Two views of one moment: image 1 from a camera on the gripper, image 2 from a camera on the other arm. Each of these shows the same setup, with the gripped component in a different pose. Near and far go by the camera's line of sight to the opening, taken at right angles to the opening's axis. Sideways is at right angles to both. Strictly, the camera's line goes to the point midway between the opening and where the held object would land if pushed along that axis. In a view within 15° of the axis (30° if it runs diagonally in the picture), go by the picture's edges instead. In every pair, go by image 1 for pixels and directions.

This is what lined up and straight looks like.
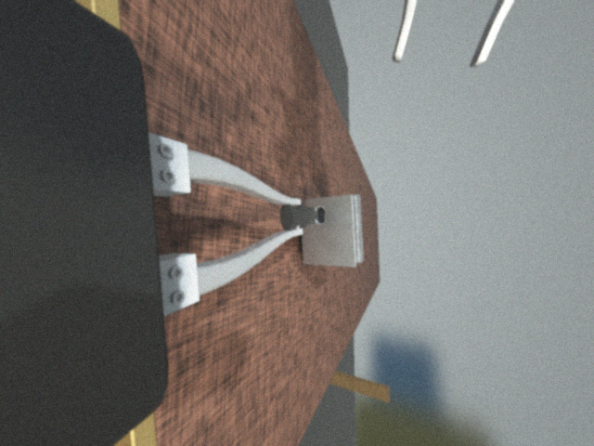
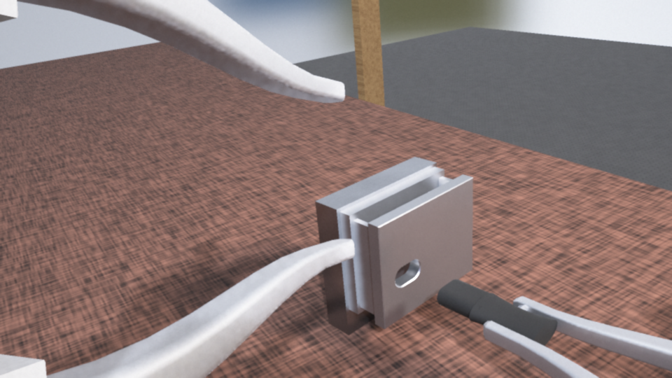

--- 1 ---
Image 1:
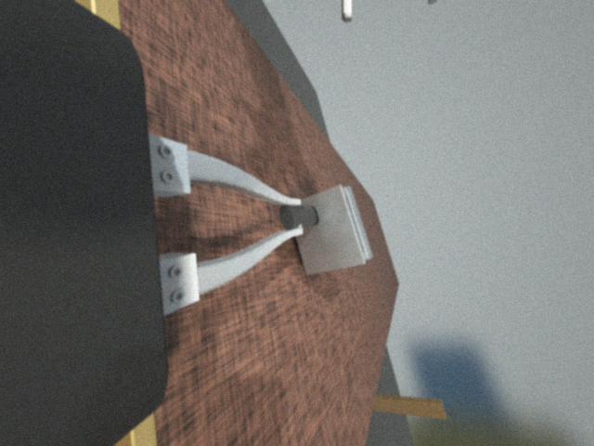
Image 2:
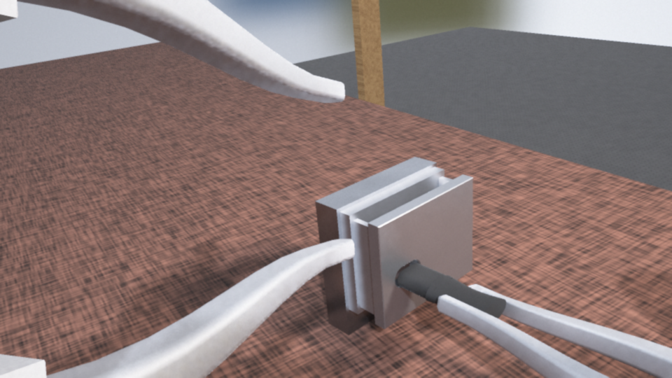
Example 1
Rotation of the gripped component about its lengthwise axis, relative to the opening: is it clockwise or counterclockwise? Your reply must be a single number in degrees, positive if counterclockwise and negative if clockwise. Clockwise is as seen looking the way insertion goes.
0
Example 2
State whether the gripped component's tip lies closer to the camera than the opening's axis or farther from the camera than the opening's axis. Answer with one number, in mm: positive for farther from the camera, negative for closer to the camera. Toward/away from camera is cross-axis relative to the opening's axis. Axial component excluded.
0
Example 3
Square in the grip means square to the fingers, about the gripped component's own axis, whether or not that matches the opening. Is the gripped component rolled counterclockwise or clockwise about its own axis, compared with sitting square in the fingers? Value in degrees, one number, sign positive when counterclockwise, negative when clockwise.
14
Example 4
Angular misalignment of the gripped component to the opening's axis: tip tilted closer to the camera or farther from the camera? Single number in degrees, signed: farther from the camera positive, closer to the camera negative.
0
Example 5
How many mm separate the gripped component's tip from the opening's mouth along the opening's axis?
0 mm

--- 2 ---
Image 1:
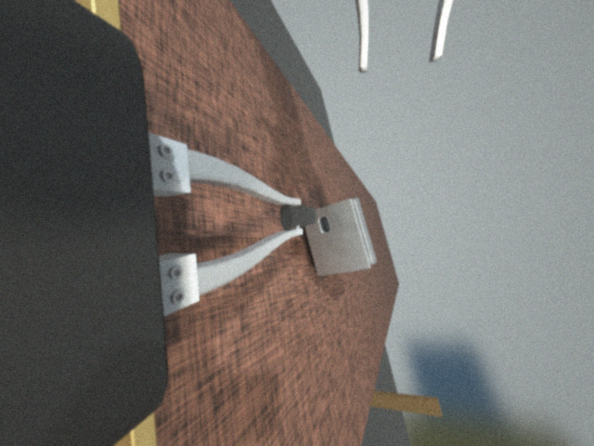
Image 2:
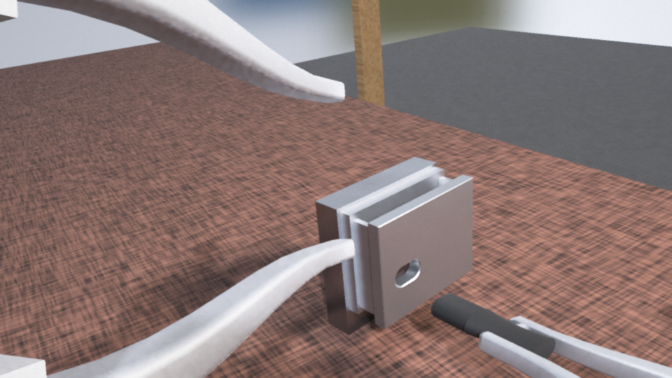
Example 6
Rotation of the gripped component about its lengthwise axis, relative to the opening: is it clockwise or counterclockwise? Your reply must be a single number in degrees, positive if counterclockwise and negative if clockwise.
-13
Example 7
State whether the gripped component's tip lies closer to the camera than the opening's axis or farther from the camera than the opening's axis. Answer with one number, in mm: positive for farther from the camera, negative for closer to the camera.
1
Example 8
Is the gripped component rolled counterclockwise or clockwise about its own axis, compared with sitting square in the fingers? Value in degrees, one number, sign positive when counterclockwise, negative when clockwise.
0
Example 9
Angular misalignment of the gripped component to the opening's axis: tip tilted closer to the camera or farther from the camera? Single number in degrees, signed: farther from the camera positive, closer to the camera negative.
0
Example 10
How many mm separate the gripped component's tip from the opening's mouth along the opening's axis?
30 mm

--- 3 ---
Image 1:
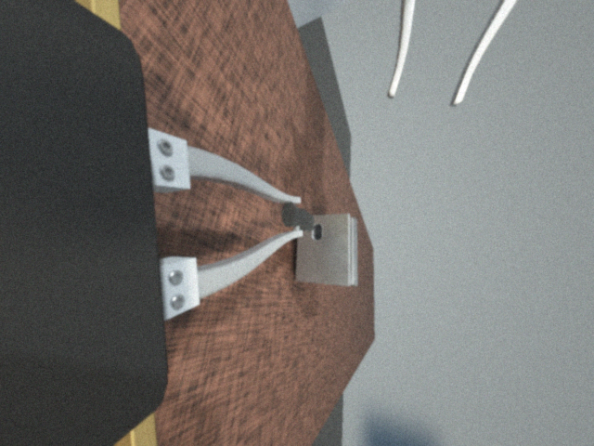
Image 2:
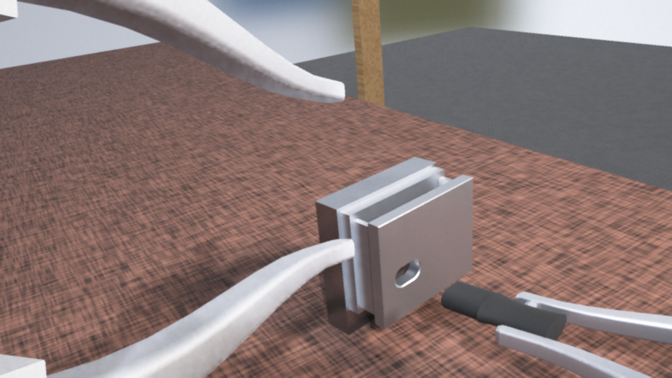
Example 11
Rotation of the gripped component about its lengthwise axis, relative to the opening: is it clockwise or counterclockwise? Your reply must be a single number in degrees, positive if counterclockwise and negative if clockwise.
0
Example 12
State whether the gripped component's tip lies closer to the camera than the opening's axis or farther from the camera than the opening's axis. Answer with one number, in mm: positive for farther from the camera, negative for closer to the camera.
-1
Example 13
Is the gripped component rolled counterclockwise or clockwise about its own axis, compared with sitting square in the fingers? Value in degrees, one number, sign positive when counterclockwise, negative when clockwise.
-1
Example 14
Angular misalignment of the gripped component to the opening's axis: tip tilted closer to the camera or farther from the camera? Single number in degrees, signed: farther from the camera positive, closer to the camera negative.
4
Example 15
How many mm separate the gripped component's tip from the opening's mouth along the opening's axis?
29 mm

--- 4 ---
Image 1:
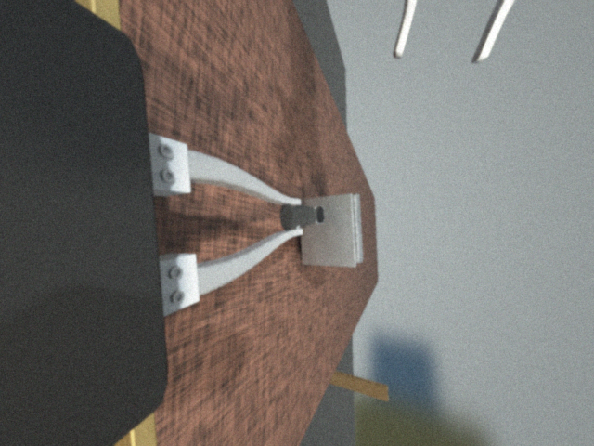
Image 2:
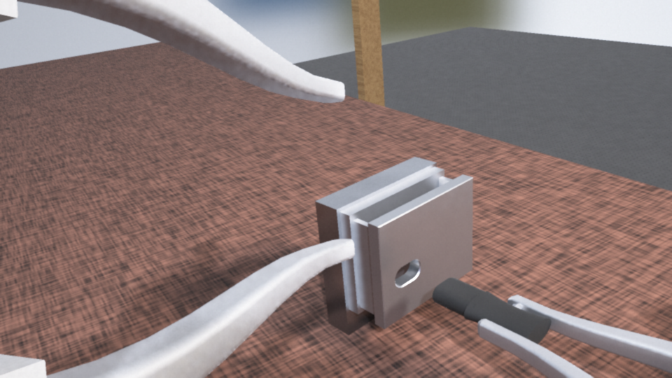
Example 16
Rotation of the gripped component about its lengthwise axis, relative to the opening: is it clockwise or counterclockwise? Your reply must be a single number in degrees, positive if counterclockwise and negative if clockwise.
0
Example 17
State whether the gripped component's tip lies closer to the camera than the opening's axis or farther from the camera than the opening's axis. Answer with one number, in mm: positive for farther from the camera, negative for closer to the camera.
0
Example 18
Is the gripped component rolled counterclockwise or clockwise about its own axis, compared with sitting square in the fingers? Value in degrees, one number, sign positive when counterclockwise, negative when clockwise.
0
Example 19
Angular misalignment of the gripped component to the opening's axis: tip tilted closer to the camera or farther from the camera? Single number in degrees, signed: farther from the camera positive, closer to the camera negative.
-1
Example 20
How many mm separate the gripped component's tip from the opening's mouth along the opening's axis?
22 mm

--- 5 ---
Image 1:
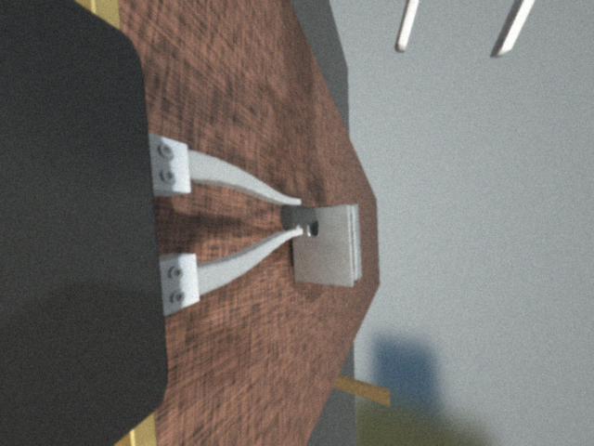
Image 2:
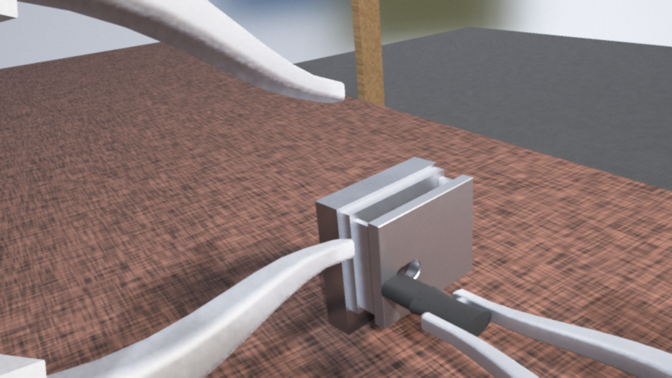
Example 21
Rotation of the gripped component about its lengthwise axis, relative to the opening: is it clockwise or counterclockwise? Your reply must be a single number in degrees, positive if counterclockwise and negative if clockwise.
0
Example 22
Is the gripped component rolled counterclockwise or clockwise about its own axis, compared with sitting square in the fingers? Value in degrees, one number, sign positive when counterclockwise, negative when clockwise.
0
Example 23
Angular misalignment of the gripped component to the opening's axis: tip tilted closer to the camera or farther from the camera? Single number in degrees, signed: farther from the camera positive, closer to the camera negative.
0
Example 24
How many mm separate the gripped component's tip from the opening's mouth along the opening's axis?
0 mm
